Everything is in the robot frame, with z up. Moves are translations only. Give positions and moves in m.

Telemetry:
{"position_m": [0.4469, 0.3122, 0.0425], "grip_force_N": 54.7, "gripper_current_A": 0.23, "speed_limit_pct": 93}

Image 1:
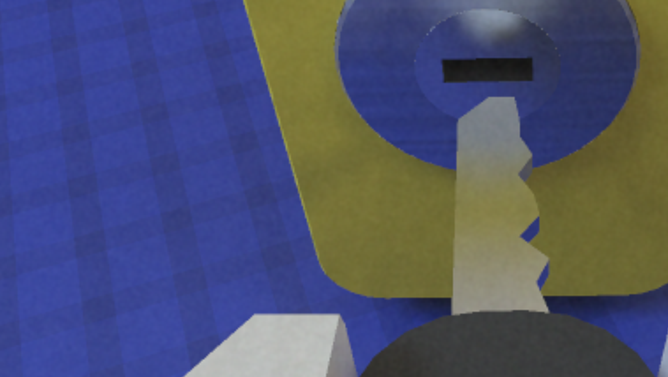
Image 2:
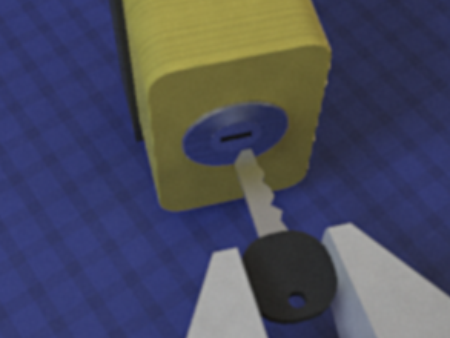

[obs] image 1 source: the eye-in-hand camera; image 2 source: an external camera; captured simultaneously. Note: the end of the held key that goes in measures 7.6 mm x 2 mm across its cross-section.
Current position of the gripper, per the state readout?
[0.4469, 0.3122, 0.0425]
